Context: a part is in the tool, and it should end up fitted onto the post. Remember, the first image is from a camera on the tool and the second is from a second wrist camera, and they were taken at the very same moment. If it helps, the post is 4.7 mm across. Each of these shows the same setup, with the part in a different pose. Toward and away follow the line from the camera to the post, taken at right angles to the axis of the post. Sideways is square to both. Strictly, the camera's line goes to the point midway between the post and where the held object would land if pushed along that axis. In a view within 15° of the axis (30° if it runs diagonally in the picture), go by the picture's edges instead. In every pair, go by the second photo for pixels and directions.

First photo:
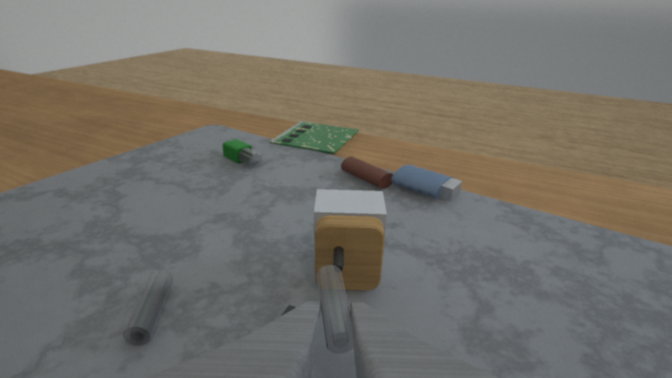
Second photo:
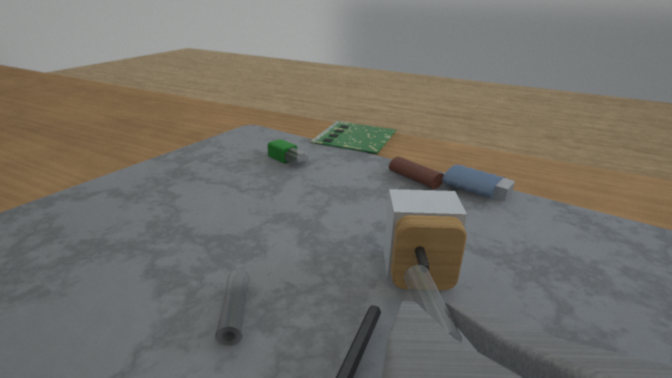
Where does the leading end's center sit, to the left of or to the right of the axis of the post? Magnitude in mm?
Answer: Left, 4 mm
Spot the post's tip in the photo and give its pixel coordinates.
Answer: x=424, y=269
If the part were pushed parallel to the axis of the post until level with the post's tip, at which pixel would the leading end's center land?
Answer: x=415, y=271
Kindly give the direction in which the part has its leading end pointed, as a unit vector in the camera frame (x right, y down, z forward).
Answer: [-0.13, -0.47, 0.87]
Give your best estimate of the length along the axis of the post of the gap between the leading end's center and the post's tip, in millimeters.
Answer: 2 mm

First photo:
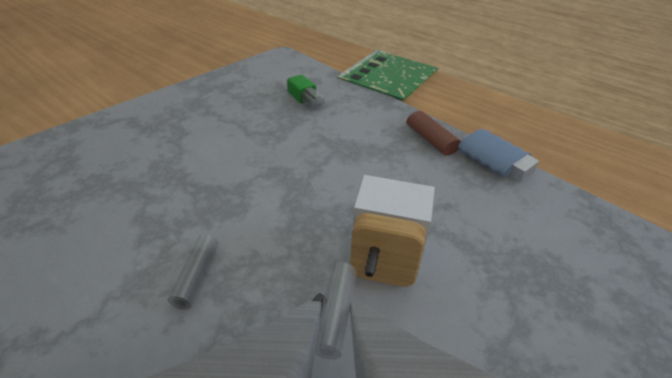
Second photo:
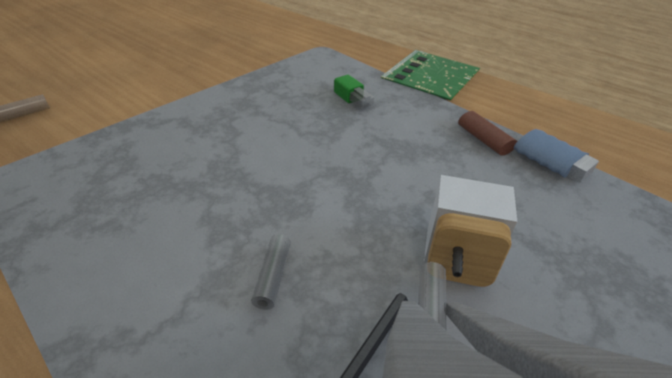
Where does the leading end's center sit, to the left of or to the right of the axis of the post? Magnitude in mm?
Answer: Left, 10 mm
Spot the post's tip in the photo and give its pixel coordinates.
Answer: x=457, y=274
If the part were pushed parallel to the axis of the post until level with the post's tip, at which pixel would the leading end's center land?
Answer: x=432, y=266
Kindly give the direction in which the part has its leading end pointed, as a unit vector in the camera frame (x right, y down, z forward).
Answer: [0.18, -0.65, 0.74]
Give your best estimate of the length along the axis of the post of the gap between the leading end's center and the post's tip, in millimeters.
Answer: 2 mm

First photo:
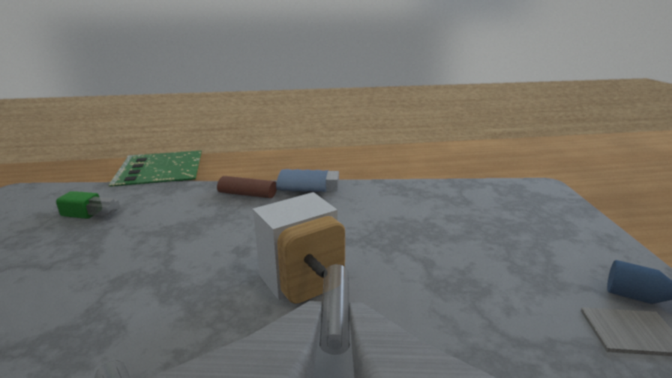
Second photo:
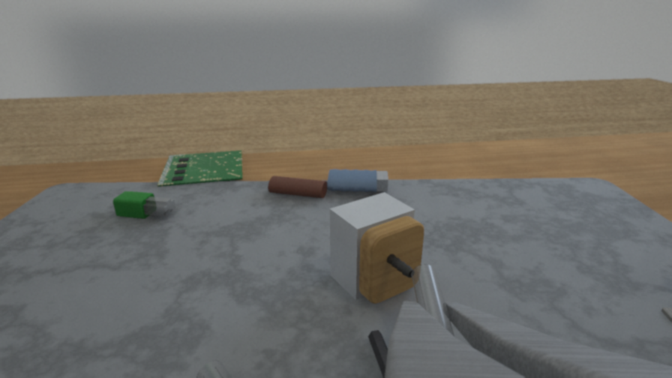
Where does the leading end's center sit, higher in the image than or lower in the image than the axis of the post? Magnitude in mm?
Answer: Higher, 3 mm
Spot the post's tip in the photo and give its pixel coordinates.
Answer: x=411, y=274
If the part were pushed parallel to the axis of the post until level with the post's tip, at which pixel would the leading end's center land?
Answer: x=419, y=270
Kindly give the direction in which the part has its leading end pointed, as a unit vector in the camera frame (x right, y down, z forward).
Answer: [0.02, -0.50, 0.87]
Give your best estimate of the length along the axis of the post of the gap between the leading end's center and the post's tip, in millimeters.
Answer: 3 mm

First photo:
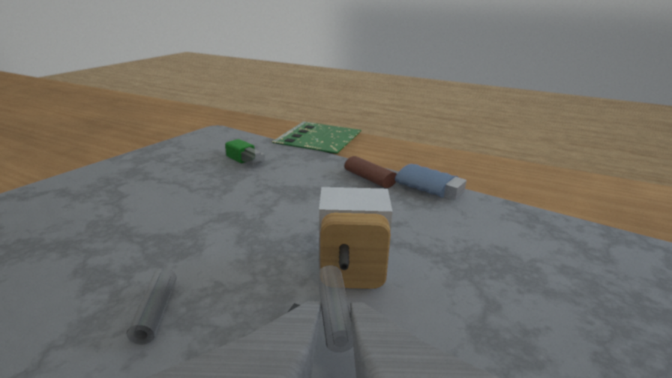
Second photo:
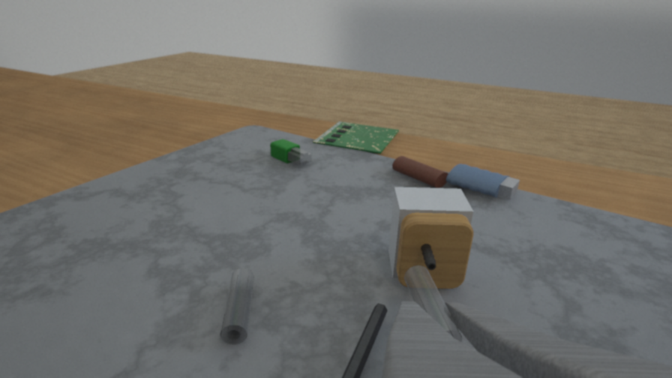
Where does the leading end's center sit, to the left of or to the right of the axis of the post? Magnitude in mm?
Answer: Left, 7 mm
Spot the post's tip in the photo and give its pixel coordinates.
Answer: x=431, y=266
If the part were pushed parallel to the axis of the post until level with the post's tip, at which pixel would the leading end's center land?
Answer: x=415, y=273
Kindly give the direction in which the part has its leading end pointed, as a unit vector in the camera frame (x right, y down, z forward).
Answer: [-0.13, -0.45, 0.89]
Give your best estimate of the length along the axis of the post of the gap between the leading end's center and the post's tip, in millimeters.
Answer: 1 mm

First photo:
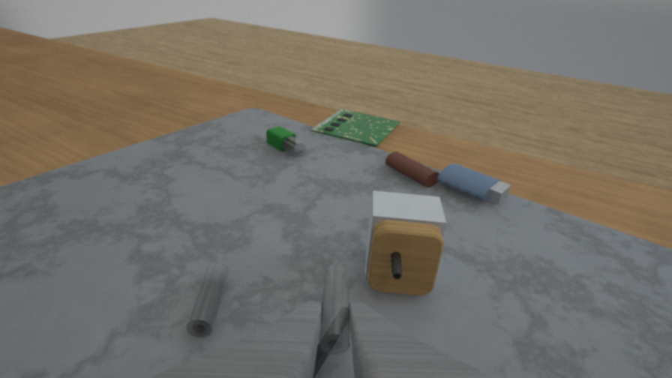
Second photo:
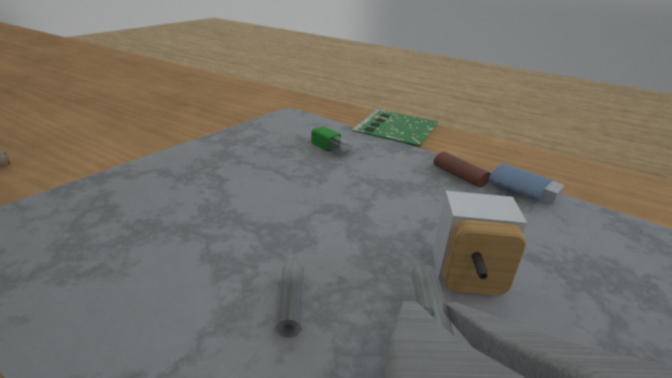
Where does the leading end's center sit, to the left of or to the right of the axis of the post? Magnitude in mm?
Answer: Left, 24 mm
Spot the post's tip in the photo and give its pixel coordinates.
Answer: x=483, y=276
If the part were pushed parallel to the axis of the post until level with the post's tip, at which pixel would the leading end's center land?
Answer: x=423, y=268
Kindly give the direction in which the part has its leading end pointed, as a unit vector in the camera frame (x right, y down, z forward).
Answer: [0.02, -0.50, 0.87]
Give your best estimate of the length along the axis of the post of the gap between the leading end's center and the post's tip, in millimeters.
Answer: 3 mm

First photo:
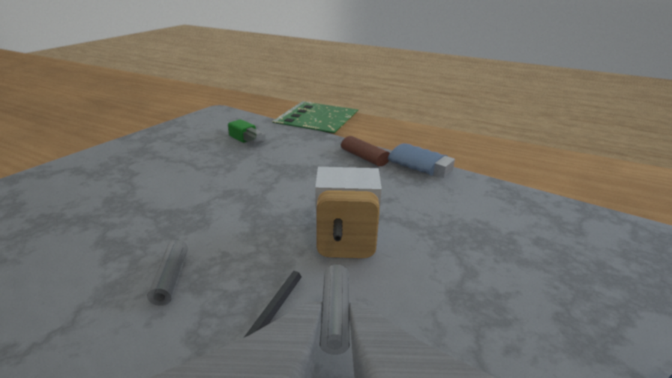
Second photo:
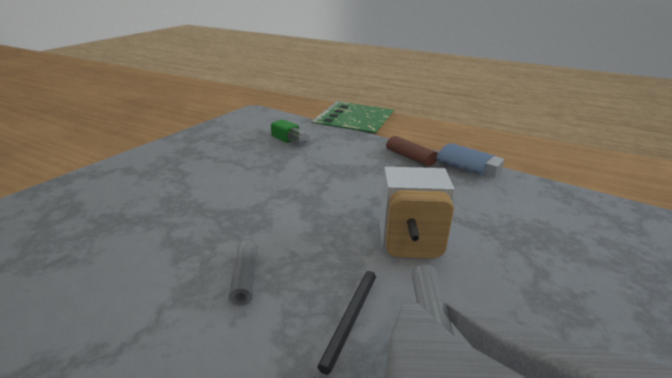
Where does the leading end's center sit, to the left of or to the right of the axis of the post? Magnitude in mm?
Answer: 0 mm
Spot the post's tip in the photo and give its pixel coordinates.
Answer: x=415, y=238
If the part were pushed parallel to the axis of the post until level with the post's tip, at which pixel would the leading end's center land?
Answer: x=415, y=238
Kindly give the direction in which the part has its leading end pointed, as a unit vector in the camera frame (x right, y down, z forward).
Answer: [0.02, -0.50, 0.87]
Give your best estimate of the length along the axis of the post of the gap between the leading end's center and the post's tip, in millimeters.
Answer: 25 mm
